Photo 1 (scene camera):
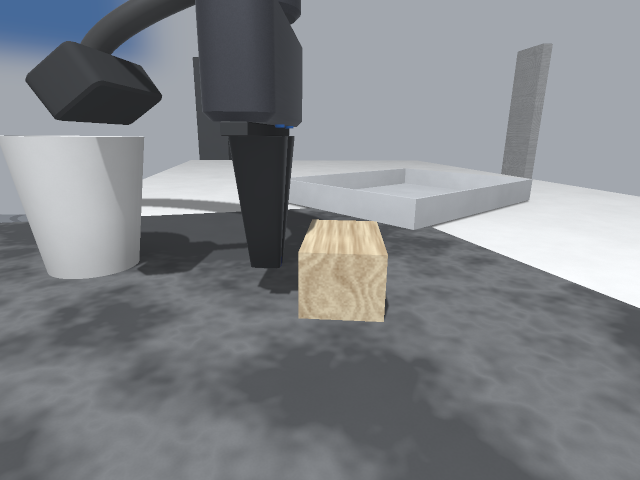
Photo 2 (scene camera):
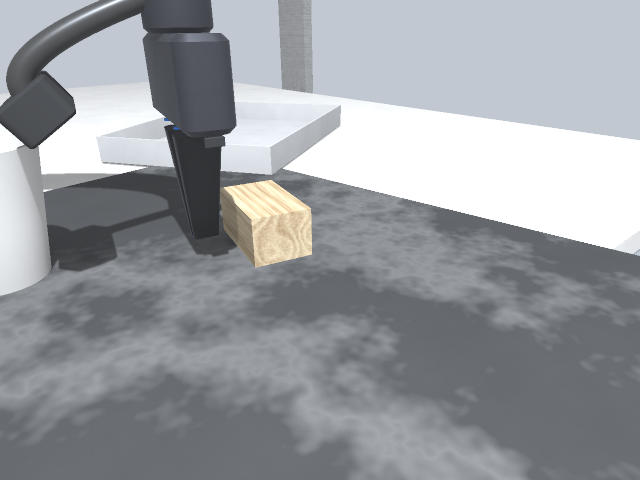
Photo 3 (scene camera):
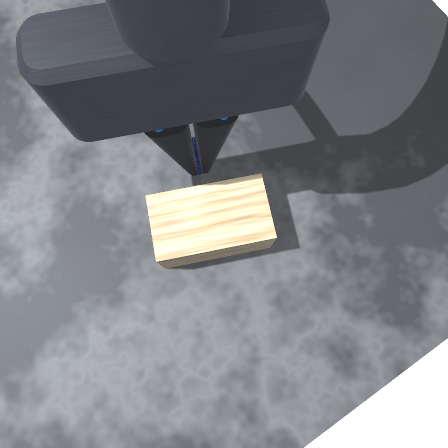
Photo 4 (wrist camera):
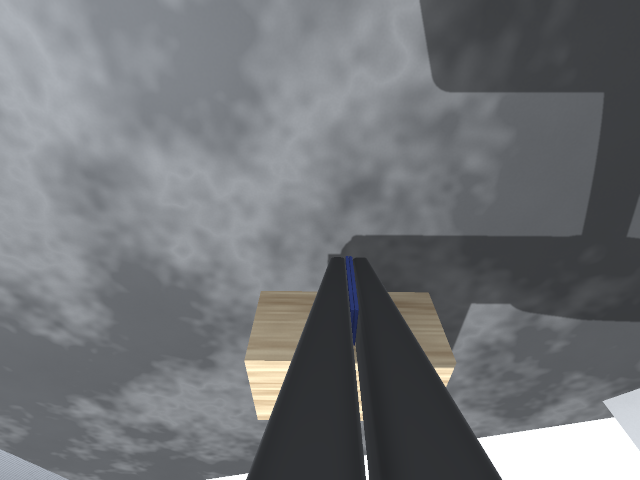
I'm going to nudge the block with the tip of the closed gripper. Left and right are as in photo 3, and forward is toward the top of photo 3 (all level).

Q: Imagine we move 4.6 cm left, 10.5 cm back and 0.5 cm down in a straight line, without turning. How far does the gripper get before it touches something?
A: About 1.8 cm
